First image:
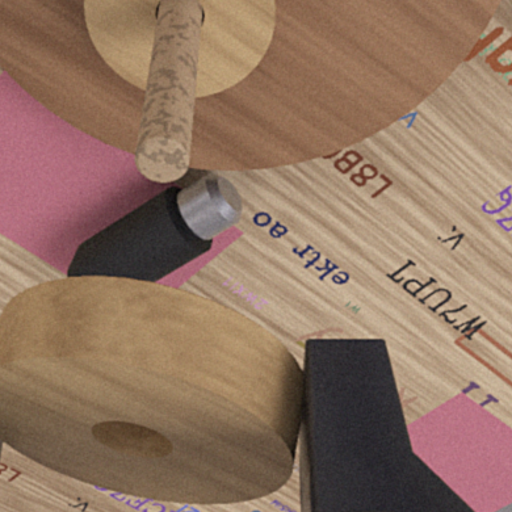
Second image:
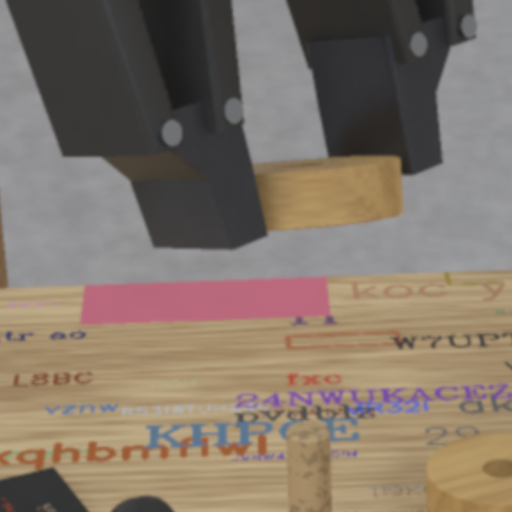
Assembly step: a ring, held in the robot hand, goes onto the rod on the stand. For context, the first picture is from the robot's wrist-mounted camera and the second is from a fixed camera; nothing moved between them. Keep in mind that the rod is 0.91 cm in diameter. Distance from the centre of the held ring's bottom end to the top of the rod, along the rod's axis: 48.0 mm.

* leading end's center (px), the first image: [152, 363]
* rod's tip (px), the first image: [161, 162]
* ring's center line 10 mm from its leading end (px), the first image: [133, 435]
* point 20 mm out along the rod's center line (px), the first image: [152, 238]
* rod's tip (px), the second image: [308, 429]
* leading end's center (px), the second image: [301, 220]
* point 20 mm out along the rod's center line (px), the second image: [305, 342]
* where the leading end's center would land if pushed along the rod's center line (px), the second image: [307, 437]
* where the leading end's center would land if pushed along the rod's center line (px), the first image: [175, 151]
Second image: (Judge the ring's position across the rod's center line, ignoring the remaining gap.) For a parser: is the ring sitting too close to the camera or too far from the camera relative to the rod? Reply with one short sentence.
It is too close to the camera.
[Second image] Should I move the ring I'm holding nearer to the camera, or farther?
I should move it farther.
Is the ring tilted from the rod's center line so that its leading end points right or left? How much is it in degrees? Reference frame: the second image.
3° right
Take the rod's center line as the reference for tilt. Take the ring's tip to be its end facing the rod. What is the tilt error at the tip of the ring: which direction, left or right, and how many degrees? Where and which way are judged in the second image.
Right, 3°
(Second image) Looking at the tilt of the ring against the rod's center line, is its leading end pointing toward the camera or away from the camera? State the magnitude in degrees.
18° toward
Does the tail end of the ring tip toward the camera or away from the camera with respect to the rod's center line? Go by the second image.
away
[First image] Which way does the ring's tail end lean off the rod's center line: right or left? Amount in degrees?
8° left
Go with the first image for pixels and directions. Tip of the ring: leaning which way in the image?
Right
